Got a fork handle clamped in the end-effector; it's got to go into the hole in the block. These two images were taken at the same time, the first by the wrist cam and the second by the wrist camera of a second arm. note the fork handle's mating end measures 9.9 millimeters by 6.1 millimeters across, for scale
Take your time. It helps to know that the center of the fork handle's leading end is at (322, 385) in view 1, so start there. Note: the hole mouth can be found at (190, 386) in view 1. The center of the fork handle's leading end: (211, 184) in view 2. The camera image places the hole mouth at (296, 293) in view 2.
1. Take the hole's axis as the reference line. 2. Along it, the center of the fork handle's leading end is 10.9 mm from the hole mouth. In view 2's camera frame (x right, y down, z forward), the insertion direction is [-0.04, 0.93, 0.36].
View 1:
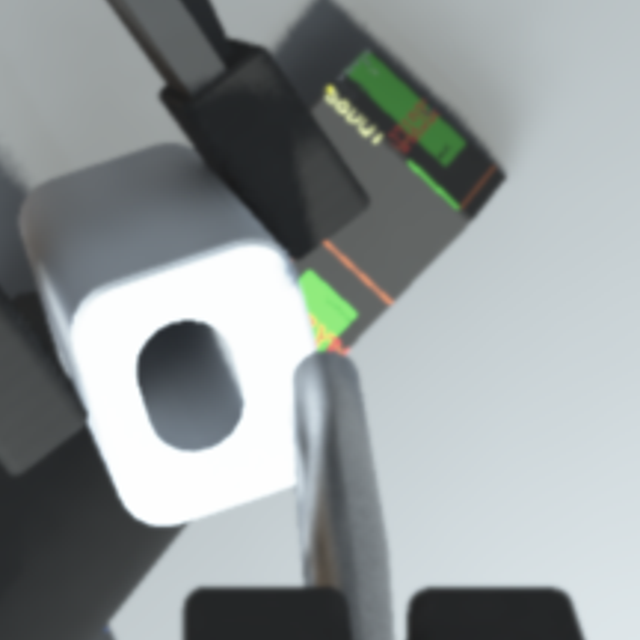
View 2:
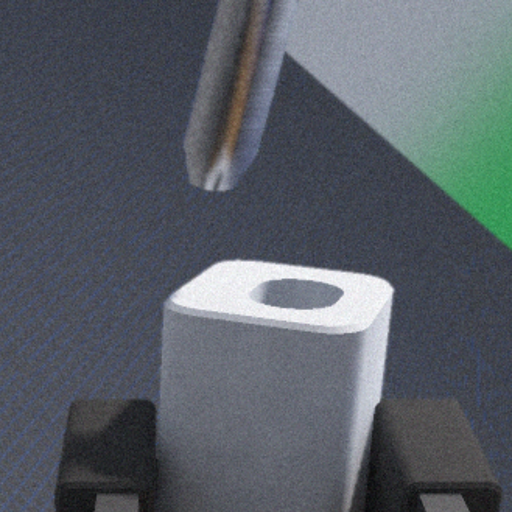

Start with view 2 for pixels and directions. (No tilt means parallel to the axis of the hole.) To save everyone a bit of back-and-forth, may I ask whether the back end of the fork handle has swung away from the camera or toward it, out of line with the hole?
Toward

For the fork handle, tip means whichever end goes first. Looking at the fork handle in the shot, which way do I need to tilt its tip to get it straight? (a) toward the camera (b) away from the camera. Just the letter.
a

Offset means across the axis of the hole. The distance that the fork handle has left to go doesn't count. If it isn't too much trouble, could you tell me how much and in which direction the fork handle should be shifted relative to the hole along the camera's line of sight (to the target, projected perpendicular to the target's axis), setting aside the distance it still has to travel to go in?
2.2 mm toward the camera

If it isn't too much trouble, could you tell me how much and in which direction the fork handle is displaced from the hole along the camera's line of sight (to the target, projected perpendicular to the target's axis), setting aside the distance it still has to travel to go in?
2.2 mm away from the camera

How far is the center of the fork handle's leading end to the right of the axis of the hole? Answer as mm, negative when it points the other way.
-10.1

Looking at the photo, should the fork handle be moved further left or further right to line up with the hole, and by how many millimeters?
Further right, 10.1 mm

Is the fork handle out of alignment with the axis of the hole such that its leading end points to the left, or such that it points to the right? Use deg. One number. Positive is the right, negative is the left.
-11

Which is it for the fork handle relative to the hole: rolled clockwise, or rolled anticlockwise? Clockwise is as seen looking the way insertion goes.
Clockwise
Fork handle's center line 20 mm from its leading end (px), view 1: (334, 477)
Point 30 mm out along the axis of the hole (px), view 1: (261, 506)
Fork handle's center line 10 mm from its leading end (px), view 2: (234, 92)
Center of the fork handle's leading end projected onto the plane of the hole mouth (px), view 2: (205, 282)
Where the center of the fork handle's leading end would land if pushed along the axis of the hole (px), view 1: (293, 347)
